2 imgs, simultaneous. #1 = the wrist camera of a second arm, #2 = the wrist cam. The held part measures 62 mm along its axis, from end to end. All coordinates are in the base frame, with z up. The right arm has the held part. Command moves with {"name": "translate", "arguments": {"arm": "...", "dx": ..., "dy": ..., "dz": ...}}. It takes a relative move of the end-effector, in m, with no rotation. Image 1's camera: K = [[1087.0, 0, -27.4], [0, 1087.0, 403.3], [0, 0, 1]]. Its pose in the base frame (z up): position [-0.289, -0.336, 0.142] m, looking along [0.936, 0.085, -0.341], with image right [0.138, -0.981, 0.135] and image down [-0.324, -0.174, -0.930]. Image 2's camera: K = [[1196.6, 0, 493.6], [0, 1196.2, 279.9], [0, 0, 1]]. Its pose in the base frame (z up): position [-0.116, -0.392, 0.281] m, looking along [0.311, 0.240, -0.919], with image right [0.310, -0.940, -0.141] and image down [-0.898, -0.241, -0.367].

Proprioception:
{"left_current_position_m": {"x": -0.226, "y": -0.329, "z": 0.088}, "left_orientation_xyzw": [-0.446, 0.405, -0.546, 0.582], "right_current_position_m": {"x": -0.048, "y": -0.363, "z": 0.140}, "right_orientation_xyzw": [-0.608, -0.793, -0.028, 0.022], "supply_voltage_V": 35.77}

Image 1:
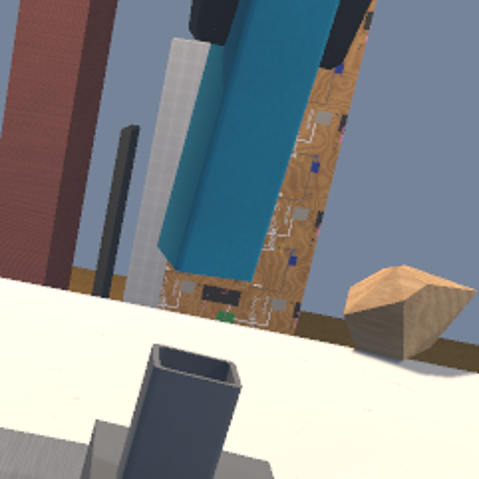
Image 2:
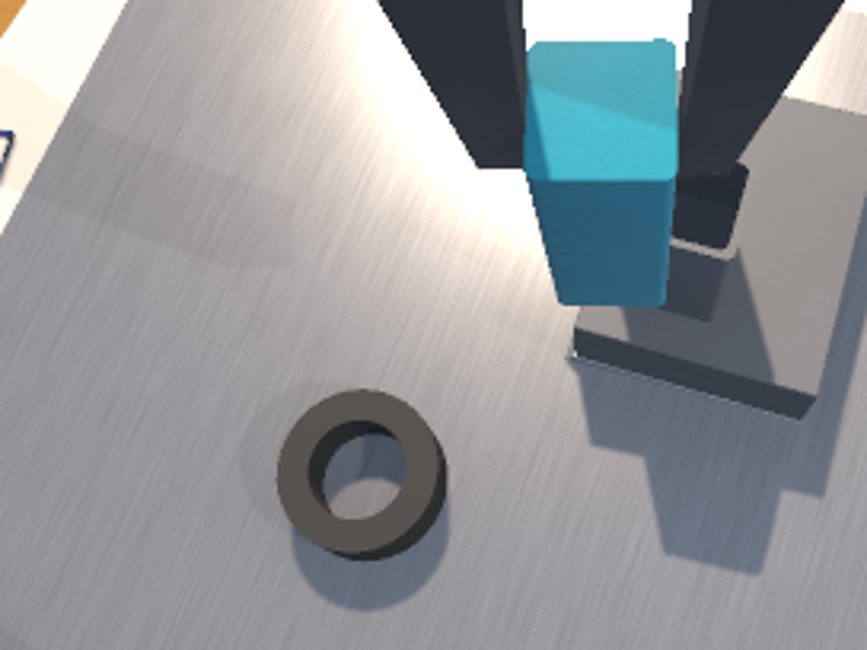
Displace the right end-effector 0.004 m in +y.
{"name": "translate", "arguments": {"arm": "right", "dx": 0.000, "dy": 0.004, "dz": 0.000}}

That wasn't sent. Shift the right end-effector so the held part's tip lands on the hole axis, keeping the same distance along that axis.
{"name": "translate", "arguments": {"arm": "right", "dx": 0.029, "dy": -0.009, "dz": -0.001}}

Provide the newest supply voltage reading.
35.77 V
